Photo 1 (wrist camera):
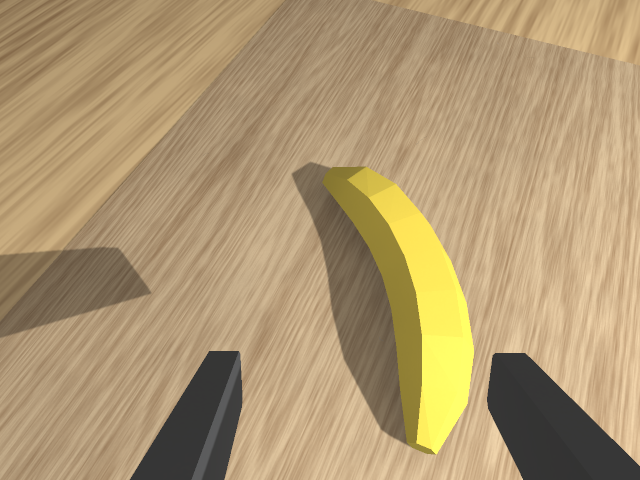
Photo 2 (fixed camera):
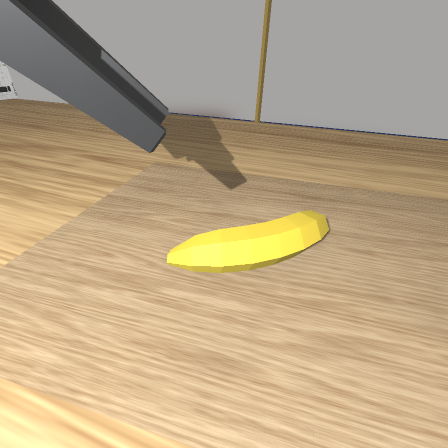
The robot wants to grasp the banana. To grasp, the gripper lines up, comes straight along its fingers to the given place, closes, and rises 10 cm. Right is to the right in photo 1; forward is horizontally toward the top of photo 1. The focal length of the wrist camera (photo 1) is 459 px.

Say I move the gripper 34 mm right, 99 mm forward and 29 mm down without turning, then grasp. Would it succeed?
No

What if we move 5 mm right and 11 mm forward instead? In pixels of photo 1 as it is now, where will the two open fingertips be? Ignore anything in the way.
[266, 329] and [501, 331]

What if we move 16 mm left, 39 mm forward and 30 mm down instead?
[217, 285] and [387, 286]
